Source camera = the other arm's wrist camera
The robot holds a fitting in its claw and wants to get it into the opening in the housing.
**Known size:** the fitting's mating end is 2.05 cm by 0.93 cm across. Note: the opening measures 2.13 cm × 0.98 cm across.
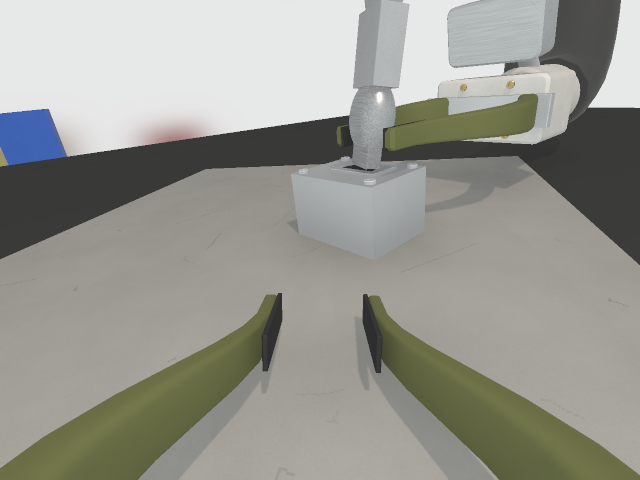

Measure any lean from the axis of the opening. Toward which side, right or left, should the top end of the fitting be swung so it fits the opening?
left
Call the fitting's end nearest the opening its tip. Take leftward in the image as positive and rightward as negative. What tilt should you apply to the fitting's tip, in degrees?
-8.7°
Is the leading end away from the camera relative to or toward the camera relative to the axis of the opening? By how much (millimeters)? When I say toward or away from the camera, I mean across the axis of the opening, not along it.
Unclear from this view: somewhere between 14.0 mm toward and 3.0 mm toward. A closer look or another angle would help.
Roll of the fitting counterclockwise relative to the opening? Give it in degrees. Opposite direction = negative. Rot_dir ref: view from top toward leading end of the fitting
-27.7
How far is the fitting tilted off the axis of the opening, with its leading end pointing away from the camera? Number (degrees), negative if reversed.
-5.2
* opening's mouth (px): [362, 167]
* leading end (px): [366, 166]
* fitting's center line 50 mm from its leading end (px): [376, 65]
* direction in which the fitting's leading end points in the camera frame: [-0.06, 0.94, 0.34]
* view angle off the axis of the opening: 77.3 degrees
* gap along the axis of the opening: 1.8 mm
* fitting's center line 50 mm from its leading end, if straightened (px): [361, 64]
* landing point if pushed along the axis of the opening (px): [366, 169]
